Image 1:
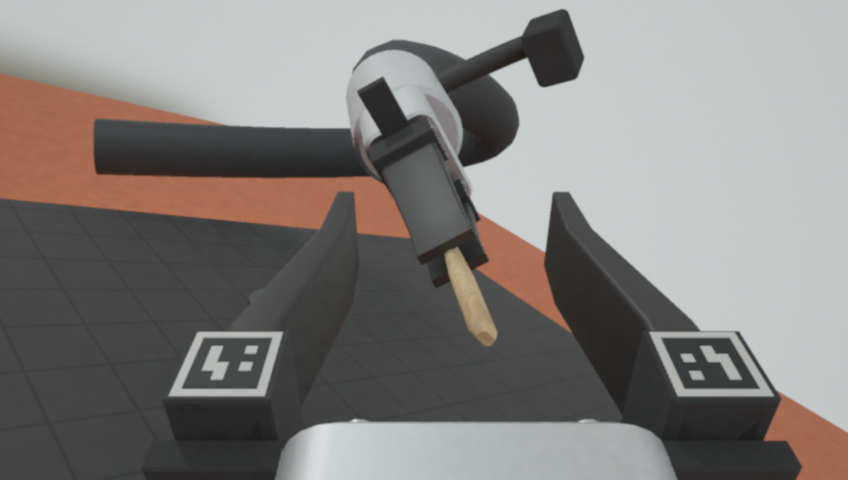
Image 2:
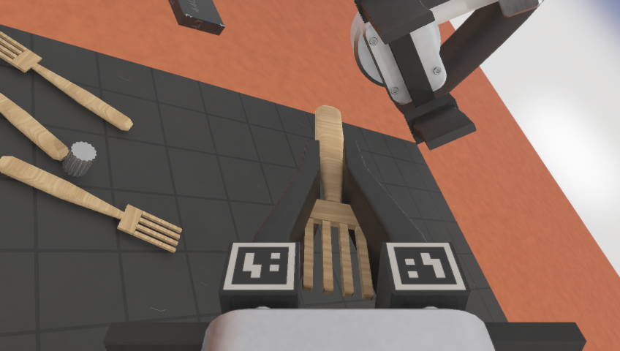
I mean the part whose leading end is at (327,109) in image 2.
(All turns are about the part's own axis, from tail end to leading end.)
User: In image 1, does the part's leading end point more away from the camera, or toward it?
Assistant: Toward
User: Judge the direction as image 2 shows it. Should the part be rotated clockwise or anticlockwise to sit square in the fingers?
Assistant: Anticlockwise
